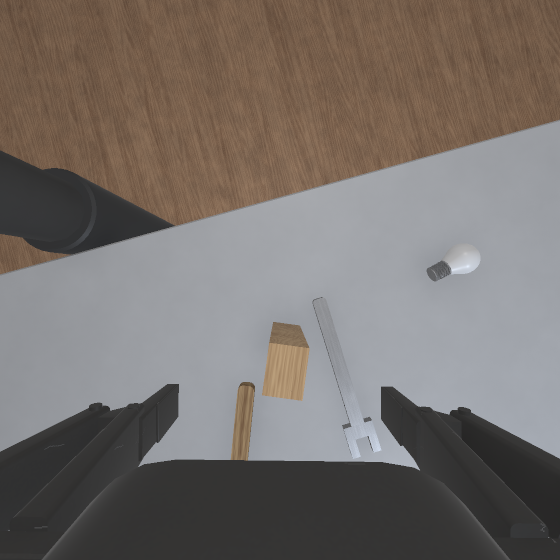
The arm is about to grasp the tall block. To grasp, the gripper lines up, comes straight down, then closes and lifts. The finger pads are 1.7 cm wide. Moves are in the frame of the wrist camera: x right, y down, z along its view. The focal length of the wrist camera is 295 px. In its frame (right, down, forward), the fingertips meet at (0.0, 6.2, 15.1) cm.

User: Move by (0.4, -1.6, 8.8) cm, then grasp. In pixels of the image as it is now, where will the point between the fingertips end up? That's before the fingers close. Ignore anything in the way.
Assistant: (285, 336)

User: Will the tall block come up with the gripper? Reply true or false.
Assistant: true

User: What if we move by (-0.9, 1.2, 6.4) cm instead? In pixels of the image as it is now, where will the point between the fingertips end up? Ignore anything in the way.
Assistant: (267, 381)

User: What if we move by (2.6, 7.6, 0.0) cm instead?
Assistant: (330, 550)

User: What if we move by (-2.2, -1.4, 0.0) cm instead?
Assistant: (236, 374)

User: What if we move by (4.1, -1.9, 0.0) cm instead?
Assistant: (360, 364)
